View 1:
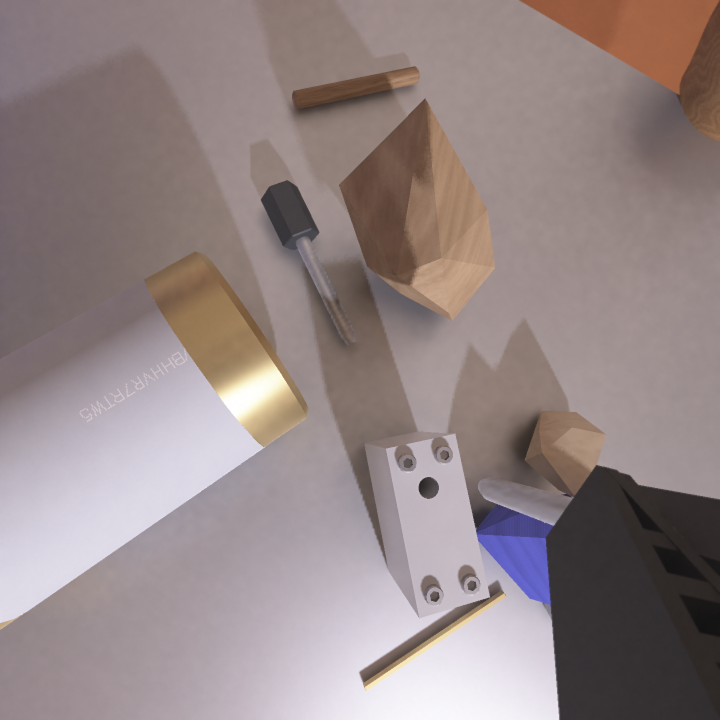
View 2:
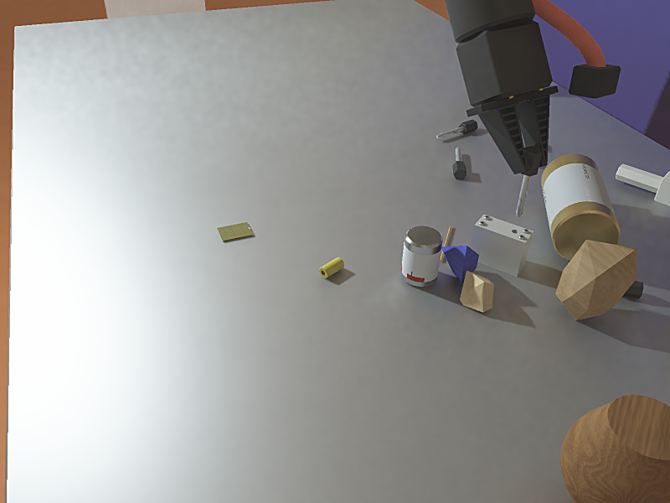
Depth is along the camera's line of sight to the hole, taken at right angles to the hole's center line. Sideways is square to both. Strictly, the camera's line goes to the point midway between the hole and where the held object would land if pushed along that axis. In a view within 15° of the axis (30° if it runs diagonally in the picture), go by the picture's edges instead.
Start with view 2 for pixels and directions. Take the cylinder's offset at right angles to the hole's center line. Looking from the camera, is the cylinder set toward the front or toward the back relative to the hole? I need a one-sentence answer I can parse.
It is set toward the front.
